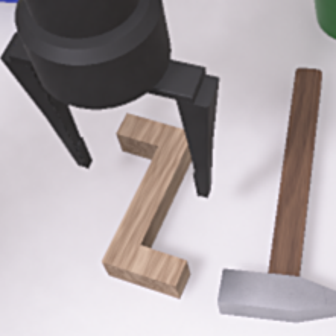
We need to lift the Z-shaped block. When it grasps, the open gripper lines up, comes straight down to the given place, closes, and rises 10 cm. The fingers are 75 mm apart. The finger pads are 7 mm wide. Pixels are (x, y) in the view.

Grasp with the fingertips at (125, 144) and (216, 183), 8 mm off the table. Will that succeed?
No.
